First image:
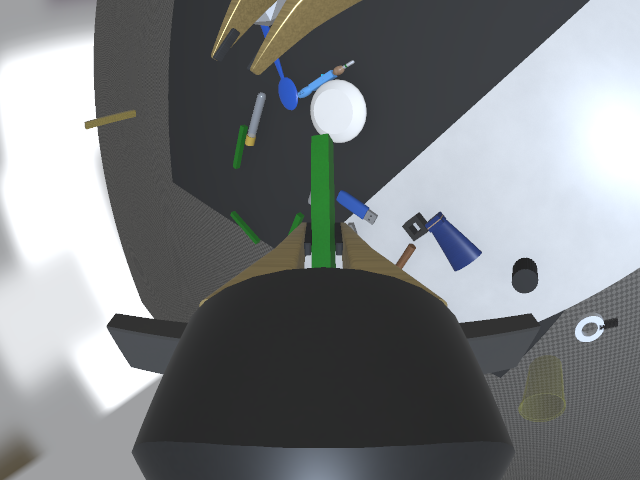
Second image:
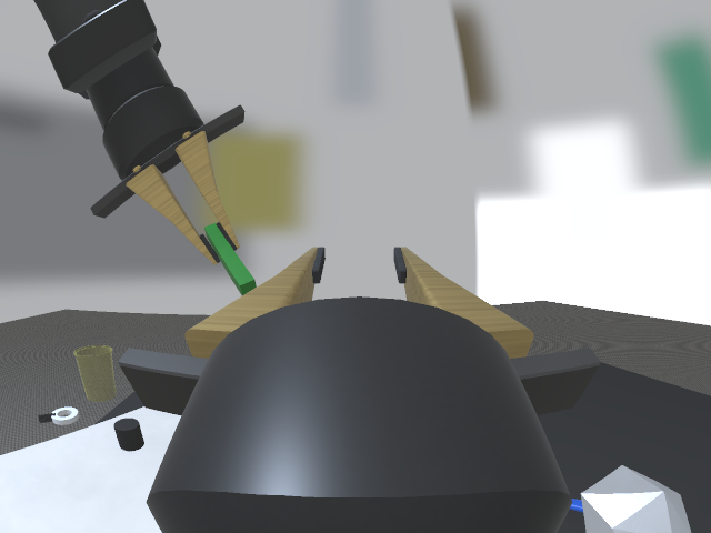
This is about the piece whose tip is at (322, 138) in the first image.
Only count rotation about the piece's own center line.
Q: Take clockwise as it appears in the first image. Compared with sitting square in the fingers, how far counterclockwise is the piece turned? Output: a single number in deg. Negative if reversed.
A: 18
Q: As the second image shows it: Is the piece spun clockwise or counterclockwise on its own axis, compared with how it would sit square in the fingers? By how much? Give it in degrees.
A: 18° clockwise
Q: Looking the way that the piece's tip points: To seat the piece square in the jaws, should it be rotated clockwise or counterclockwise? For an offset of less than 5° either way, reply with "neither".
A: clockwise
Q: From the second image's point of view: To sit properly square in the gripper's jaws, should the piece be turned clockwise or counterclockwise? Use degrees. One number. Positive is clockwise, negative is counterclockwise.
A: -18
